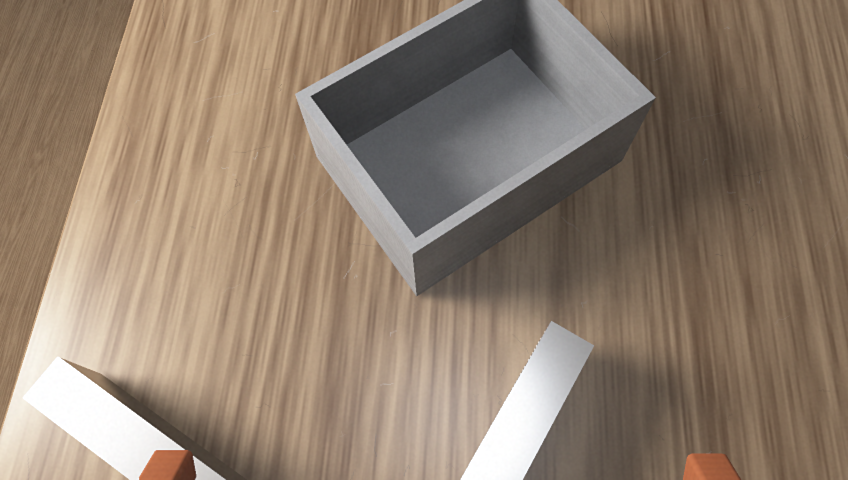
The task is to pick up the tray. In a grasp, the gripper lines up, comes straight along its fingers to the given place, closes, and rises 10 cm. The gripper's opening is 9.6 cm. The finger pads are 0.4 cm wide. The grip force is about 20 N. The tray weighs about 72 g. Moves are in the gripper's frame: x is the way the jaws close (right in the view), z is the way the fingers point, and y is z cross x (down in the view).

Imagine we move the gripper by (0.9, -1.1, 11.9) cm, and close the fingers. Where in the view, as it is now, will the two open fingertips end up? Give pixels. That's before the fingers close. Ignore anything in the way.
(330, 210) and (595, 209)

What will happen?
It slips out as the fingers close.

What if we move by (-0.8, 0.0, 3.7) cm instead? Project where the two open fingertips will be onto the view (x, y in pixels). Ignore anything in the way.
(218, 359) and (599, 360)
